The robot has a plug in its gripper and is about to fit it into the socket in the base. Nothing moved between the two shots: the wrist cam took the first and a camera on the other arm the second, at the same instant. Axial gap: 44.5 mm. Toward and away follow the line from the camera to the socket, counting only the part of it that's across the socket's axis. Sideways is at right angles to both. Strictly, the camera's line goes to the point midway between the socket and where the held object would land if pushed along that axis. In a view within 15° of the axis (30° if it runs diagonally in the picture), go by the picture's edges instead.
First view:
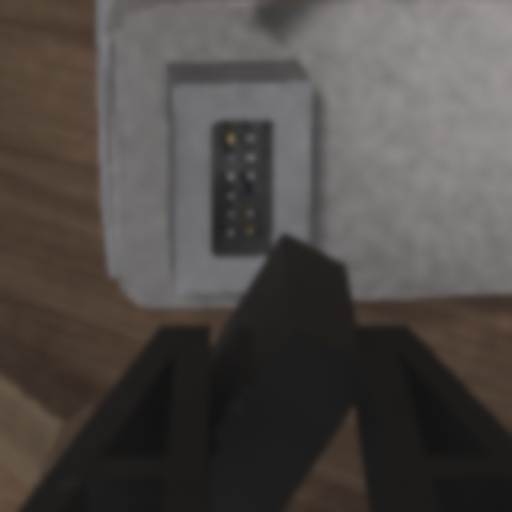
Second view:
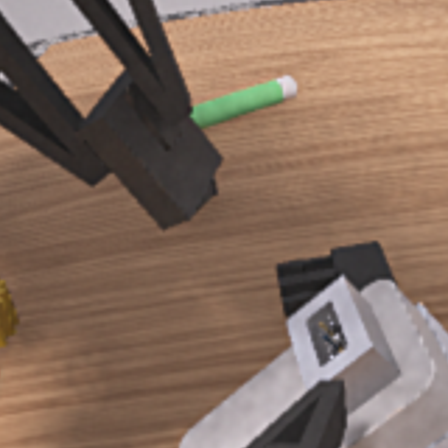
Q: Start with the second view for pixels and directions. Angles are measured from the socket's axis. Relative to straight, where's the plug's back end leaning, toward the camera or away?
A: It's leaning toward the camera.
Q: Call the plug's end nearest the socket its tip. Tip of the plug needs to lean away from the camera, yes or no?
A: No
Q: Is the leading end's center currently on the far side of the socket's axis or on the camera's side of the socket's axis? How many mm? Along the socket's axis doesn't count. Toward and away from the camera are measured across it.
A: 2.5 mm to the camera's side
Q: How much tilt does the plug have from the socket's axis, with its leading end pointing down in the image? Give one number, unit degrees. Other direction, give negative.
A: 6
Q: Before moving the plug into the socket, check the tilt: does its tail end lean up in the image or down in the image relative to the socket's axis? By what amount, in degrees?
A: 6 degrees up
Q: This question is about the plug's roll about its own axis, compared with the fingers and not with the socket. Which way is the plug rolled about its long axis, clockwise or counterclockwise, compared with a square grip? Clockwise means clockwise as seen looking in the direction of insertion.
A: Clockwise
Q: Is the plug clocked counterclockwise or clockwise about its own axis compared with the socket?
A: Clockwise
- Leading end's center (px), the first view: (269, 321)
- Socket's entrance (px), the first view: (242, 189)
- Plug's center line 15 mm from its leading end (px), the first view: (273, 388)
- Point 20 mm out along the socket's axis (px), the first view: (264, 247)
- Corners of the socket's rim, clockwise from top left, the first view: (211, 120), (274, 119), (272, 256), (211, 258)
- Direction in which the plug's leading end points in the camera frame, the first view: [0.00, -0.40, 0.92]
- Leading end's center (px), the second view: (194, 193)
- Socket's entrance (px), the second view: (325, 332)
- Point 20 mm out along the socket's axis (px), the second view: (265, 277)
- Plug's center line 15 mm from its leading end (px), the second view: (145, 134)
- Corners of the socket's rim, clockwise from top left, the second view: (304, 320), (331, 299), (349, 346), (320, 368)
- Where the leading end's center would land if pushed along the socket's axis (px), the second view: (337, 329)
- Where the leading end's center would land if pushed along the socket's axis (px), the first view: (220, 176)
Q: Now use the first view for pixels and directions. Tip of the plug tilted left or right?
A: Right
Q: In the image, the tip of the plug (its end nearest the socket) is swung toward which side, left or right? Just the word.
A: right
